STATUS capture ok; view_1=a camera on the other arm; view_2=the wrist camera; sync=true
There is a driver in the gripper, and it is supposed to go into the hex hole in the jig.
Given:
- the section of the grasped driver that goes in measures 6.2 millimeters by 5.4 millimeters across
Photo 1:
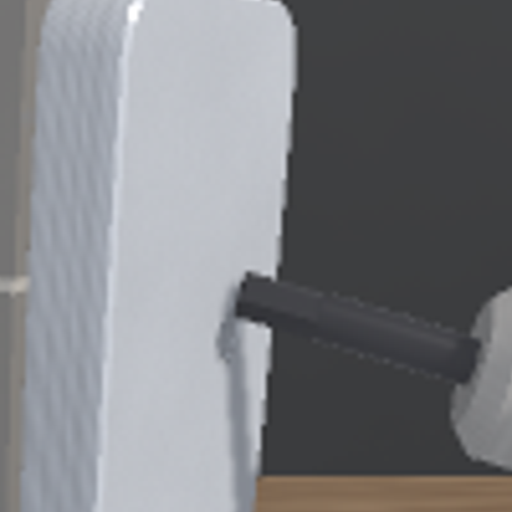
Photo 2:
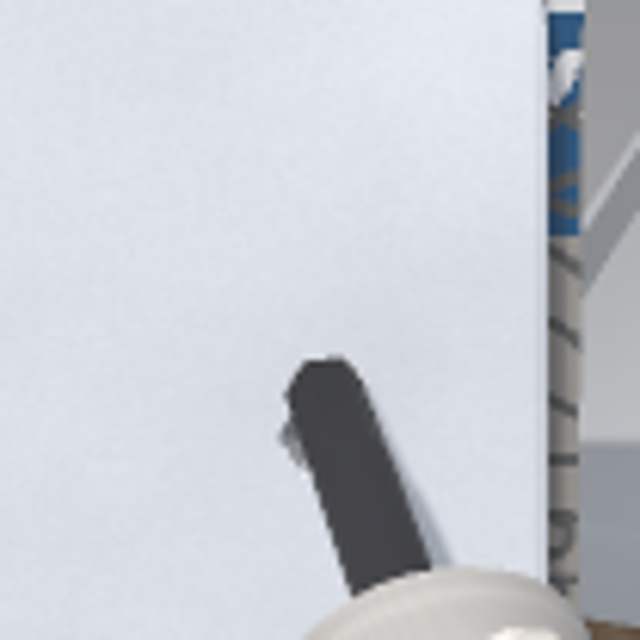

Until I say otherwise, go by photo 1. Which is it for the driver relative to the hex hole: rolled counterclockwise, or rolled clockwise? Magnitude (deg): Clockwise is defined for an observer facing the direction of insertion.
0°
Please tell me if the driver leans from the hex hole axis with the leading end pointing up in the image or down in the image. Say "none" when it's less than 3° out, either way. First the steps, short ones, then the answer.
Leading end at (238, 293)
30 mm back along its center line: (472, 362)
If it were straight, that would be at (479, 335)
The difference has a component of 27.2 px down in the image
At about 8.33 px/mm, that's 27.2 / 8.33 = 3.3 mm
Its back end leans asin(3.3 / 30) = 6° that way, so its leading end points up in the image
Final answer: up
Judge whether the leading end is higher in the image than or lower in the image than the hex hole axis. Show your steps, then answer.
Leading end at (238, 293), hex hole at (227, 336)
Gap along the axis ≈ 0.9 mm
Pushed straight in, it lands at (231, 292)
Its miss has a component of 44.6 px up in the image
Scale that way ≈ 8.08 px/mm
Offset = 44.6 / 8.08 = 5.5 mm
Final answer: higher
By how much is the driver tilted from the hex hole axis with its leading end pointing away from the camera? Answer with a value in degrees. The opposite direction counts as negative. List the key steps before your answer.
If it were straight, the driver would be seen about 70° from end-on
It's seen about 89° from end-on
Its back end leans 89 - 70 = 19° farther from the camera, so its leading end points closer to the camera
Final answer: -19
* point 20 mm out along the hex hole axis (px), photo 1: (383, 365)
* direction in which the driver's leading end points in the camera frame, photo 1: [-0.96, -0.28, 0.03]
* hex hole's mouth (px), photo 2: (322, 439)
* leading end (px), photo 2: (322, 383)
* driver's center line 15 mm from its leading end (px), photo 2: (367, 512)
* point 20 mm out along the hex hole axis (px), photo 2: (301, 584)
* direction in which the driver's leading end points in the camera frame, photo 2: [-0.28, -0.53, 0.80]
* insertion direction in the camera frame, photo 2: [0.00, -0.39, 0.92]
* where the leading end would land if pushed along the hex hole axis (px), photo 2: (323, 377)
